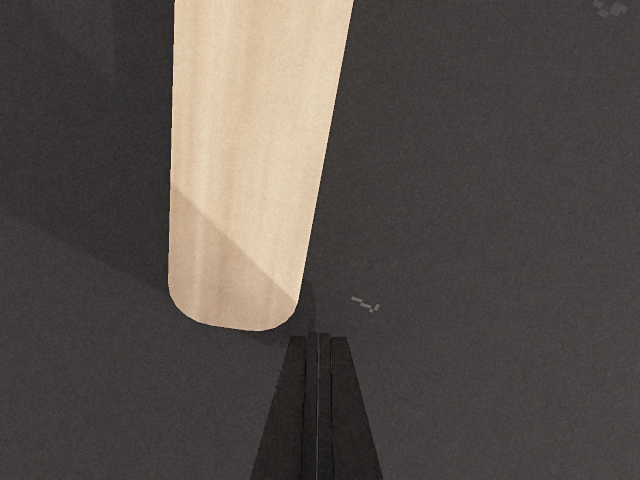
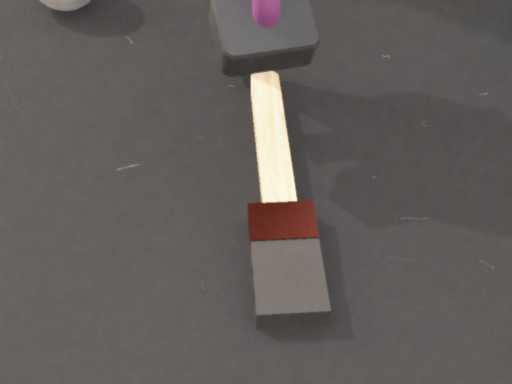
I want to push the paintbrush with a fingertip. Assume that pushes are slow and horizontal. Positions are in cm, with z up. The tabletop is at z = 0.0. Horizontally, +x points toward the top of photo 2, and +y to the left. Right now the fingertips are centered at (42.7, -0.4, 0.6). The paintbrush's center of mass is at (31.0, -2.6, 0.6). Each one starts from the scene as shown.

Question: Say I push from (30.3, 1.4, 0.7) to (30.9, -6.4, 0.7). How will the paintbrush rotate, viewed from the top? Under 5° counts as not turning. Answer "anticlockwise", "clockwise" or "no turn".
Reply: anticlockwise

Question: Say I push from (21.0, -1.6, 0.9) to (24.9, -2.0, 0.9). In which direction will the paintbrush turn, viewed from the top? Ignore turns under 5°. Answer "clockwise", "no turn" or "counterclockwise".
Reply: no turn
